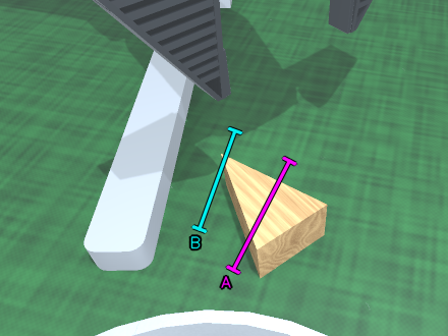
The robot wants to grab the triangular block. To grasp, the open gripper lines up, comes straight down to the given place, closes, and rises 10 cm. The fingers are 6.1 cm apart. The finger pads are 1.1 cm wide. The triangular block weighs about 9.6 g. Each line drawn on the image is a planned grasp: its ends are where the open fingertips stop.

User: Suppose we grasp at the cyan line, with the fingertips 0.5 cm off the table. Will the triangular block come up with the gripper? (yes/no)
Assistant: no
